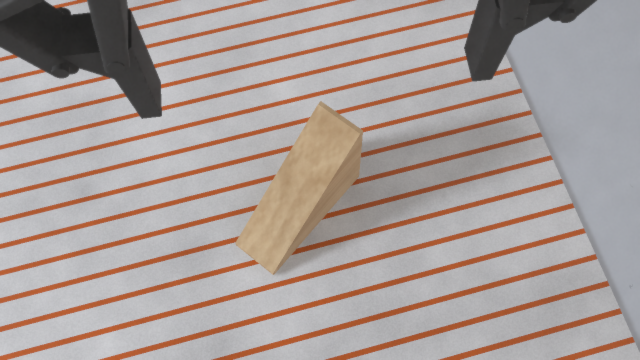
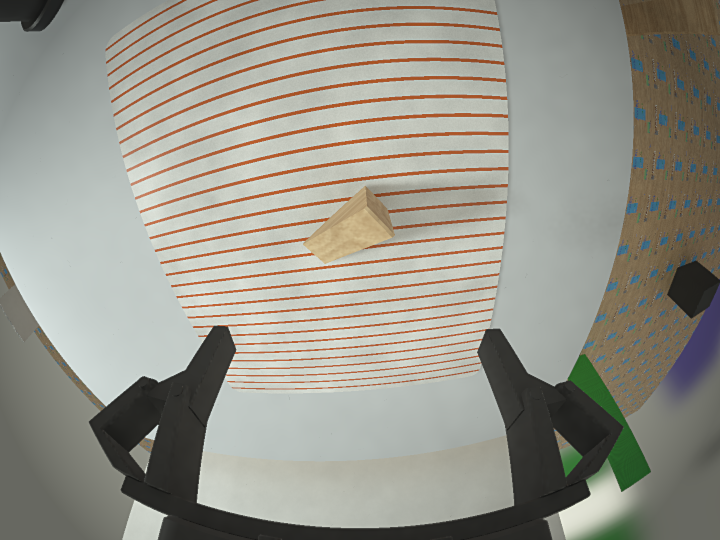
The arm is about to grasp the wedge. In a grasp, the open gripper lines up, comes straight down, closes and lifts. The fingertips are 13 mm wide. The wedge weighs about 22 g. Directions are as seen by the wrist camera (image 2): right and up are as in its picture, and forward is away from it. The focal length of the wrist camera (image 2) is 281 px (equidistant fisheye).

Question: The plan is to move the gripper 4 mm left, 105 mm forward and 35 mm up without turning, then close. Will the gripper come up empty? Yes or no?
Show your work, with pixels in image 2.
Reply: Open fingertips: [286, 260] and [419, 262]
Their height above the table: 7 mm
Way in: clear.
The fingers overlap it by 7 mm from their tips.
They meet a corner or a slope.
That's too steep for friction to hold.
Answer: Yes

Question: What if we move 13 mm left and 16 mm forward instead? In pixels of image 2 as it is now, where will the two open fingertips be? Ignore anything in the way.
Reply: [222, 329] and [440, 334]

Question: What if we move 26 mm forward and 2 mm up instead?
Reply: [254, 322] and [460, 324]

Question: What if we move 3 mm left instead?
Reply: [225, 338] and [473, 342]

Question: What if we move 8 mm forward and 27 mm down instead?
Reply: [245, 392] and [468, 394]

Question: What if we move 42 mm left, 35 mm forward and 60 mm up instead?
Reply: [194, 213] and [373, 208]

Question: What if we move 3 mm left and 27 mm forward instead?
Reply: [250, 325] and [452, 328]

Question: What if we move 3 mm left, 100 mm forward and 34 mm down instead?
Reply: [288, 350] and [420, 352]
